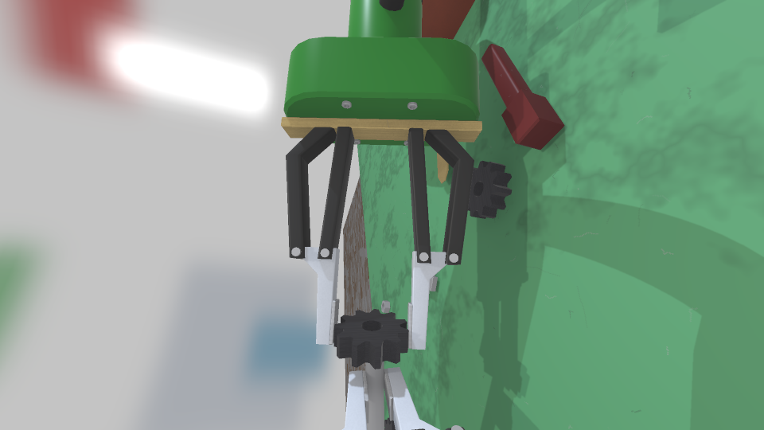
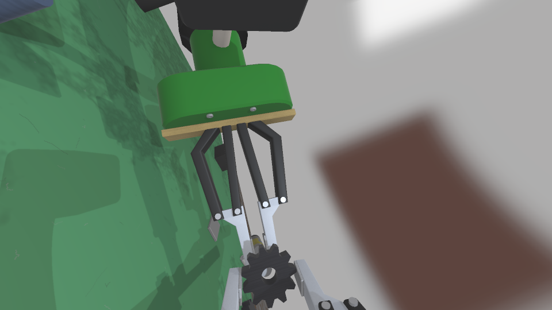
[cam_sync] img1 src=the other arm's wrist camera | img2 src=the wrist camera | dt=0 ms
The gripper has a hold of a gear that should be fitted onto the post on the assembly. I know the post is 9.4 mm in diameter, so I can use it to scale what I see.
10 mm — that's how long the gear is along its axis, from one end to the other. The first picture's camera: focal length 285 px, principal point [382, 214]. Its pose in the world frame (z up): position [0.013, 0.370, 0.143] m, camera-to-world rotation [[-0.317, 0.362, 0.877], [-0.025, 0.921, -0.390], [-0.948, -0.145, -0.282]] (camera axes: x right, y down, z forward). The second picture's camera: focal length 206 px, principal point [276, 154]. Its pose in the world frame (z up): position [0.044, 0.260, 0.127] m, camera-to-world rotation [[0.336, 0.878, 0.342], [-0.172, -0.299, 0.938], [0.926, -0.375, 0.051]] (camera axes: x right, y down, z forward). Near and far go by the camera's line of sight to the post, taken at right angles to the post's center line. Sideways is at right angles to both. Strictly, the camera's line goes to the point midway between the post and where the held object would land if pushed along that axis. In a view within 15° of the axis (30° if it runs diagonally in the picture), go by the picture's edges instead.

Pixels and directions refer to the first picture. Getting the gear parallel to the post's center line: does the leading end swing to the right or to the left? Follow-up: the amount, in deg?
Right, 2°
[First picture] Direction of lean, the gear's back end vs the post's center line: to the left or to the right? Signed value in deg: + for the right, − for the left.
2
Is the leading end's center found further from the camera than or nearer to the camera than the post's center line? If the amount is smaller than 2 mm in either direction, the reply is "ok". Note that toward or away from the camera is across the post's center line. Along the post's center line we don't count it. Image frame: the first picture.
ok
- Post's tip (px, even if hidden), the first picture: [374, 349]
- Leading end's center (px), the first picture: [371, 345]
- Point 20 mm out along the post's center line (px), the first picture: [374, 311]
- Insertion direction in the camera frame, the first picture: [0.01, 0.99, 0.13]
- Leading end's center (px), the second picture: [268, 271]
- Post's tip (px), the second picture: [265, 269]
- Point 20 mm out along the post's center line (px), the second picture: [269, 279]
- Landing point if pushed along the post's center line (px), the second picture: [267, 270]
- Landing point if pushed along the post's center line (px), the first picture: [371, 348]
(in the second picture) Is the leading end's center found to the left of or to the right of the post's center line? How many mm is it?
Right, 1.4 mm
